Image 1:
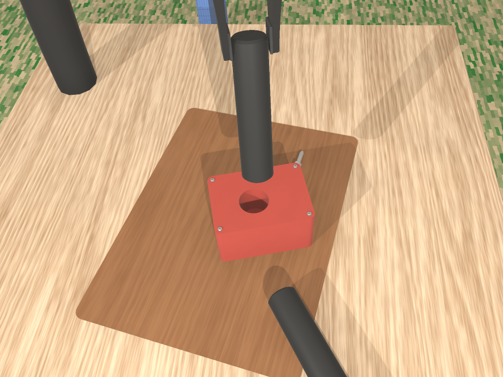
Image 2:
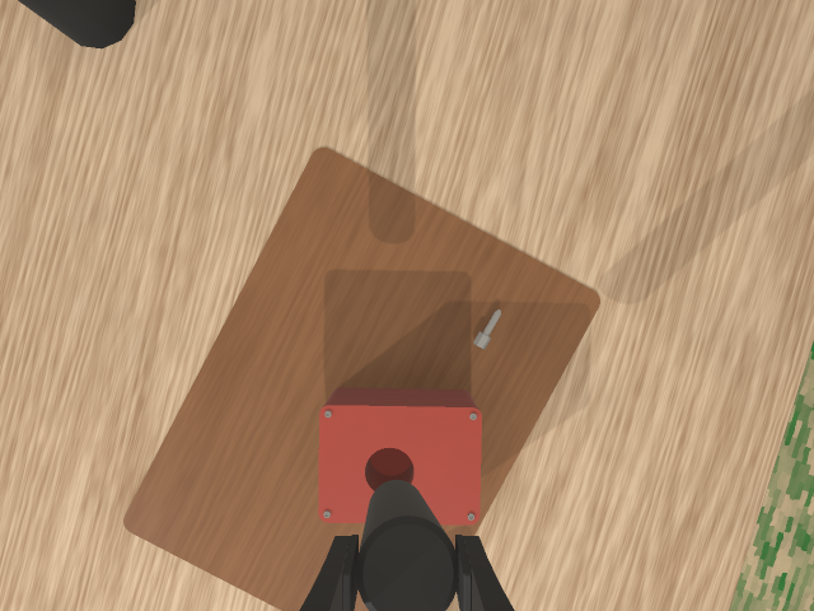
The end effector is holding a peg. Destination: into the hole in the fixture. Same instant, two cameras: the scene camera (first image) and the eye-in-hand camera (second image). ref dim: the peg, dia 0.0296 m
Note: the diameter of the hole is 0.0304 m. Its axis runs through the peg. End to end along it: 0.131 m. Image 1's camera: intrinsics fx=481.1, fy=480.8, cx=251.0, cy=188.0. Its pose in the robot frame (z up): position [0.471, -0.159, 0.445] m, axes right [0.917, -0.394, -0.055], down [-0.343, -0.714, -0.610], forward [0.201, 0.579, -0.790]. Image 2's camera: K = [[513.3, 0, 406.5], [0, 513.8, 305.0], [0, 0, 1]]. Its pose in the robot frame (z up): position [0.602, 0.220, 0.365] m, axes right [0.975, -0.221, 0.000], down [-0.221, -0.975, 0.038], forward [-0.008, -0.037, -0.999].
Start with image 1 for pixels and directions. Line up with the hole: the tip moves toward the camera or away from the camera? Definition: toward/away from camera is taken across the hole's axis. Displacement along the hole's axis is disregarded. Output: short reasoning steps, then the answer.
Image 1: tip at (257,175), hole at (253,200)
Image 2: tip at (396,508), hole at (389,472)
Let g be the gap along the axis, d the offset away from image 1's camera, and s the offset to the right in image 1
s ≈ 5.6 mm
In image 1 it looks 23.6 mm out along the axis: 0.59 g + 0.81 d - 0.01 s = 23.6
In image 2 it looks 18.0 mm out along the axis: 0.35 g - 0.94 d + 0.03 s = 18.0
Solving: g = 43.8 mm, d = -2.7 mm
Final answer: away
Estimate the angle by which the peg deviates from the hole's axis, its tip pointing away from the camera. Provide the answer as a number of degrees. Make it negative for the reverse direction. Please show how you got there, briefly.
If it were straight, the peg would be seen about 39° from end-on
It's seen about 56° from end-on
Its rear end leans 56 - 39 = 17° away from the camera, so its tip points toward the camera
Final answer: -17
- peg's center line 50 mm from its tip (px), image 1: (254,127)
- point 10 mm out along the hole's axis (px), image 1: (253,194)
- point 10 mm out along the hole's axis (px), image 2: (389,478)
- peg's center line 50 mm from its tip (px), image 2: (399,524)
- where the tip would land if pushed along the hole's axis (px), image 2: (398,477)
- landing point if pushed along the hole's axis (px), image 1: (259,202)
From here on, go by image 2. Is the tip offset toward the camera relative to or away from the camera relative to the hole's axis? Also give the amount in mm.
away, 3.2 mm
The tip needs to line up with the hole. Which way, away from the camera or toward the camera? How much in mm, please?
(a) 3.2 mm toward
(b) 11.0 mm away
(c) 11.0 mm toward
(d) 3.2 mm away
a
